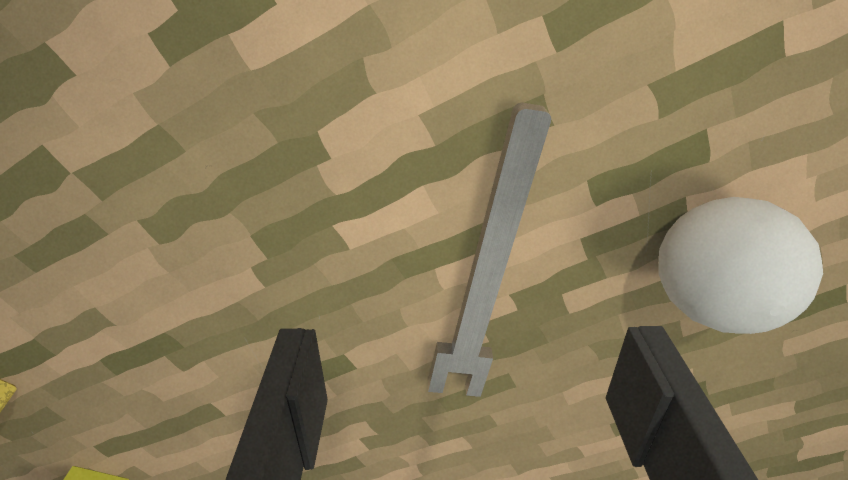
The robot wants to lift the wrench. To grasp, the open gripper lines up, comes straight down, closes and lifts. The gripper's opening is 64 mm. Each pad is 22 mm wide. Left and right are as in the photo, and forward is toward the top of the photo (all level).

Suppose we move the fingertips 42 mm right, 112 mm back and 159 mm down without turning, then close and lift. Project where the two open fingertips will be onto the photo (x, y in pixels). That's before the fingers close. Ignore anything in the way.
(452, 293) and (553, 292)

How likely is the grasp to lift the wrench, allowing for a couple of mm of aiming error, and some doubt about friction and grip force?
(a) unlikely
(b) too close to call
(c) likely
c

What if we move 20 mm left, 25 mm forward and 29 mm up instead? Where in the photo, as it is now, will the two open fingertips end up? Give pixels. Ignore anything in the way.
(117, 404) and (589, 400)

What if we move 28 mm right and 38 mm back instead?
(444, 464) and (686, 462)

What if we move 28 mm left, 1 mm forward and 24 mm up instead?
(133, 469) and (503, 466)

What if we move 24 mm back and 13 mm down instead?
(341, 387) and (578, 386)

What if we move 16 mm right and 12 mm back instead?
(399, 401) and (673, 399)
